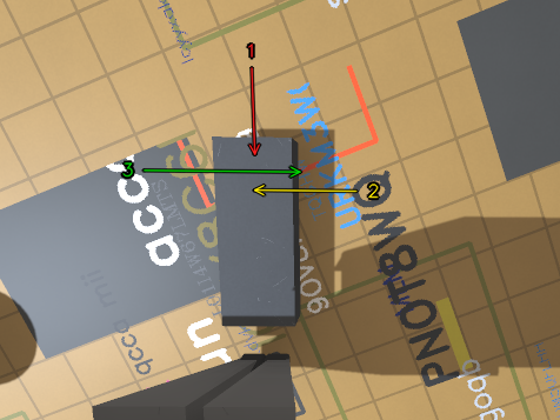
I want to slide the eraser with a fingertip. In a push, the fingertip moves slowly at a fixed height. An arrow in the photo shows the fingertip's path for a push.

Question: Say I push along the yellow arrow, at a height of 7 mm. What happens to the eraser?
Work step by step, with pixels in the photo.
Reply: The push goes from [356, 191] to [254, 190].
In the photo, it goes mostly left.
The center of mass is at [260, 233].
The push's line passes above the center of mass.
Pushing left, above the center of mass, turns it counterclockwise.
Answer: It slides, and turns counterclockwise by about 35° (seen from above).
